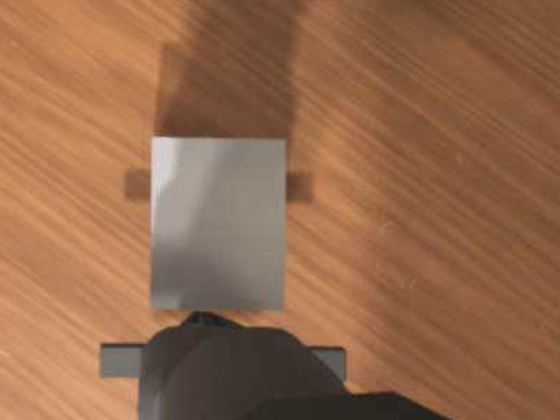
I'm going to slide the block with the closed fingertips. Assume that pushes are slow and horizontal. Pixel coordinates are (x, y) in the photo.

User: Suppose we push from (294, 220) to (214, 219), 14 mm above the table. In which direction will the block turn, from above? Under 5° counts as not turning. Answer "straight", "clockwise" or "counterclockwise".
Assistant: straight

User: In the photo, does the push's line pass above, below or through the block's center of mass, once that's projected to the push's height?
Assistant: Through it

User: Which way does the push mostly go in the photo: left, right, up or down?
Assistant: left
